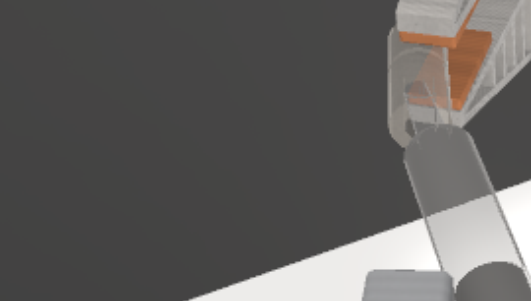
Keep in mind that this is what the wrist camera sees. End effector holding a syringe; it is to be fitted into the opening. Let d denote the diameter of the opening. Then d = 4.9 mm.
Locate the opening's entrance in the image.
x=420, y=126
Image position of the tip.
x=415, y=91
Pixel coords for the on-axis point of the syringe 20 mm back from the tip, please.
x=448, y=178
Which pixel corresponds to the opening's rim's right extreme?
x=437, y=126
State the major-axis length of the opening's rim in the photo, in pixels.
33
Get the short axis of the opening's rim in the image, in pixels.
26
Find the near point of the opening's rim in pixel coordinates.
x=420, y=113
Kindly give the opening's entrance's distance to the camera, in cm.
14.6 cm
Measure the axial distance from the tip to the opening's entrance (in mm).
1.0
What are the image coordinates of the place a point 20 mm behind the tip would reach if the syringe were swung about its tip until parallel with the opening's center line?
x=419, y=181
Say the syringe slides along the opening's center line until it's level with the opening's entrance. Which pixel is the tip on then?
x=415, y=87
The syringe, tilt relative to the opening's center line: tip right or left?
Left
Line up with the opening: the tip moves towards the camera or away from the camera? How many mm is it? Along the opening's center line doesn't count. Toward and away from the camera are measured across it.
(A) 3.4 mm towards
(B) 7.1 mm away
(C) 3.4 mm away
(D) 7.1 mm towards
B
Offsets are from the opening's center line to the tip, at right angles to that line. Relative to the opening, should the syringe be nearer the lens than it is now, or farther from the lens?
Farther
